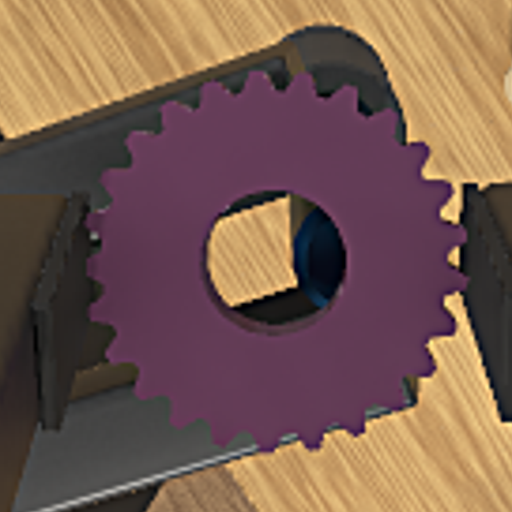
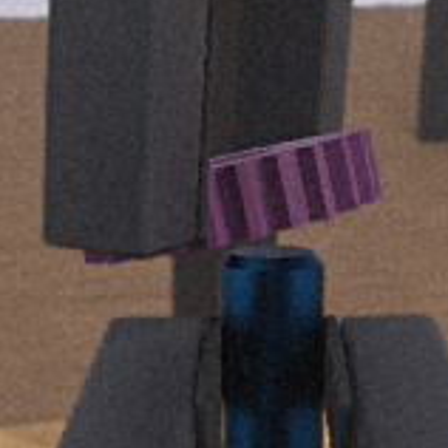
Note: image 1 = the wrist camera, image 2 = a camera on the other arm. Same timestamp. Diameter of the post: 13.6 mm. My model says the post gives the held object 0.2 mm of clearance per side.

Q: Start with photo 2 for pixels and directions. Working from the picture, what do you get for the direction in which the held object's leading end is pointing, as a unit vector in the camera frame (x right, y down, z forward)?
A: [0.22, 0.96, 0.16]

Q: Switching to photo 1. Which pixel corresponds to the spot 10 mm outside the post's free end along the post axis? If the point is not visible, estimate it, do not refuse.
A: x=363, y=290

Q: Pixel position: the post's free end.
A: x=357, y=260

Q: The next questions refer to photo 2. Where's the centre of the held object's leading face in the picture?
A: x=234, y=227

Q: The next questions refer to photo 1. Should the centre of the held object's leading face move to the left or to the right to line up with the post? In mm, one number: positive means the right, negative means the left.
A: 8.0

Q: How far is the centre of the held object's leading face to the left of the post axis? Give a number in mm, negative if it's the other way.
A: 8.0

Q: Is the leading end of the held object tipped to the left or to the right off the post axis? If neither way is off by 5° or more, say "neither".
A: neither

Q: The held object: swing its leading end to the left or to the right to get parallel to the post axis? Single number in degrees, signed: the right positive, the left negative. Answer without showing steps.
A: -1.6

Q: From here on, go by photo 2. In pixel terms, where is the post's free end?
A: x=271, y=251

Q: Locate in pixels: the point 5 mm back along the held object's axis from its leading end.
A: x=225, y=186

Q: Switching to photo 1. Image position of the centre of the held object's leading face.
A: x=277, y=256

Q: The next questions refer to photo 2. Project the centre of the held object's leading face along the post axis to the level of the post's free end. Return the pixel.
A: x=234, y=260

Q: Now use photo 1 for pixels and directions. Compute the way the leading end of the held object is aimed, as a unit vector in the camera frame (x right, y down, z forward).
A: [0.06, -0.03, 1.00]

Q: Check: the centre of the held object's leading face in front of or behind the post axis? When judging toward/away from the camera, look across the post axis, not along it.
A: in front

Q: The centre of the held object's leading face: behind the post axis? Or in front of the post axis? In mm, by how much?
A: in front, 2.7 mm

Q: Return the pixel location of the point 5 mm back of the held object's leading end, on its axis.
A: x=274, y=260

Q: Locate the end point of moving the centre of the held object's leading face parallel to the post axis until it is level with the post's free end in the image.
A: x=276, y=244

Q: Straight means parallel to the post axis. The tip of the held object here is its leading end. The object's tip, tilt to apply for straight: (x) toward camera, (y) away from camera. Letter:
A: x

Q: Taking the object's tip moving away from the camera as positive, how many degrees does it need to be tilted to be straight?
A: -12.2°

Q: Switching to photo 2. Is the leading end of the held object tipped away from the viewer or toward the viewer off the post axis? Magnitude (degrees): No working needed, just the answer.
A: toward, 1.7°

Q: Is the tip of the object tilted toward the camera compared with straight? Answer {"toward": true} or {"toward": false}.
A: {"toward": true}

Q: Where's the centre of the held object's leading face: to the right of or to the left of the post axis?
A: left

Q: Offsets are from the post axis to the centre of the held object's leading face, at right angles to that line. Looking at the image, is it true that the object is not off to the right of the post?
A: Yes
